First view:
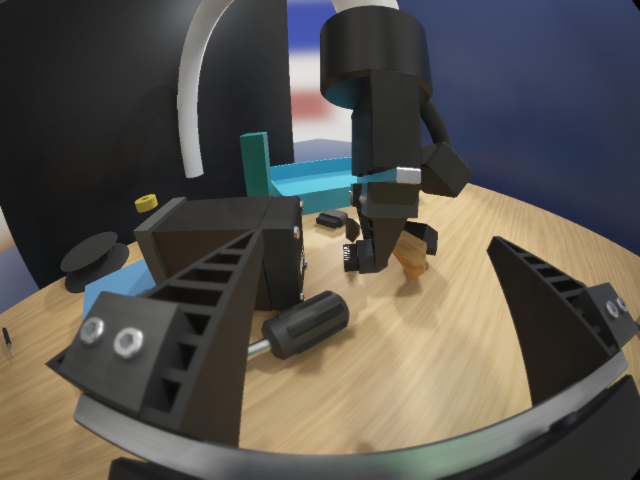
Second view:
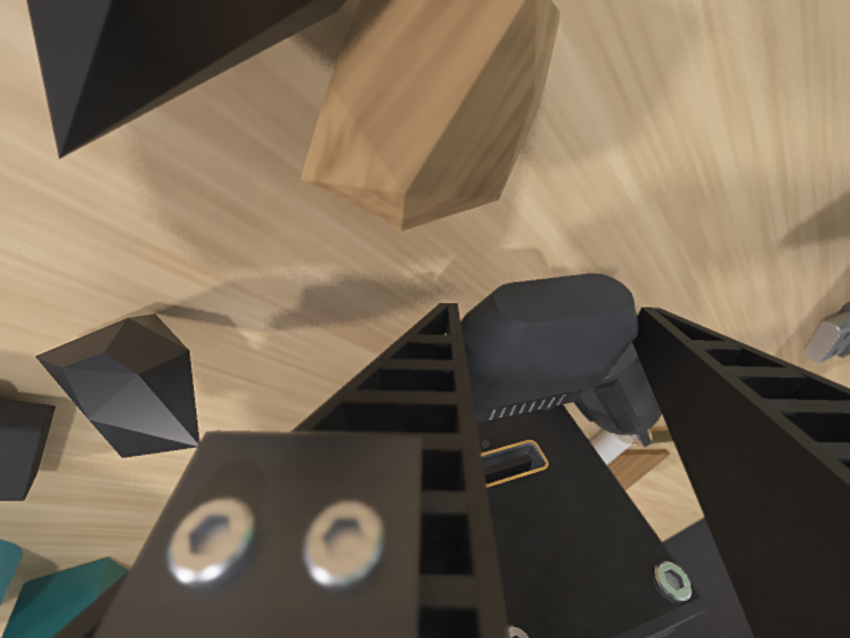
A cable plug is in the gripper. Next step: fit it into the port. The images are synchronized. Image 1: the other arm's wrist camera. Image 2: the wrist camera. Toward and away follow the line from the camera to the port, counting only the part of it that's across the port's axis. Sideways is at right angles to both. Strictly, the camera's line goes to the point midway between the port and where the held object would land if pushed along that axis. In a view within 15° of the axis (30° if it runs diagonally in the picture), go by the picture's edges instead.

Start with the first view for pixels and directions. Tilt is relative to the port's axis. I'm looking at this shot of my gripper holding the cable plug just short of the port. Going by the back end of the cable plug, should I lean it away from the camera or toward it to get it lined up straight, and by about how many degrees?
Away from the camera, 5°
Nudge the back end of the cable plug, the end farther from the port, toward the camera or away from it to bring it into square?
Away from it
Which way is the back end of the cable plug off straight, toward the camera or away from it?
Toward the camera, by 5°.
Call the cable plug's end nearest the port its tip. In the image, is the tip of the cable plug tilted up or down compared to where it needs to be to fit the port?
down
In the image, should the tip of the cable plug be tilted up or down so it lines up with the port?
up
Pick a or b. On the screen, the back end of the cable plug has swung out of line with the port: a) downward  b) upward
b
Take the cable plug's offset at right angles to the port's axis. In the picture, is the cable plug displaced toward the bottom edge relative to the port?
No
